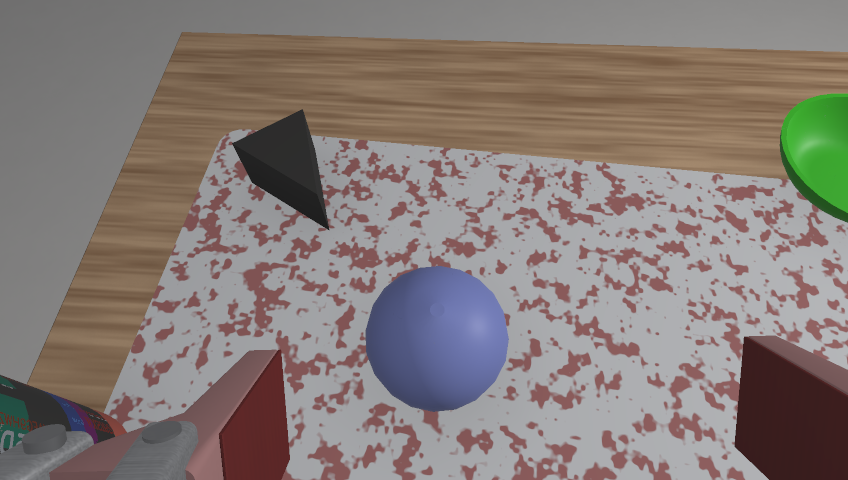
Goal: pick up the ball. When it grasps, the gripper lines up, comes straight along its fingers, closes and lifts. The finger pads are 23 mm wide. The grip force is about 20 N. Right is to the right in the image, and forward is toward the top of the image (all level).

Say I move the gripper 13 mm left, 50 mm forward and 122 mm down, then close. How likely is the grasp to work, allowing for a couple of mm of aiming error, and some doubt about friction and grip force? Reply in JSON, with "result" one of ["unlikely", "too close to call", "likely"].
{"result": "likely"}

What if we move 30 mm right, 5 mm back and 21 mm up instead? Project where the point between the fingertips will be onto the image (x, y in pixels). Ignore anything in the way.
(726, 403)

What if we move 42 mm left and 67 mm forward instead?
(331, 140)

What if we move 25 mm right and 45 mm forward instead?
(598, 208)
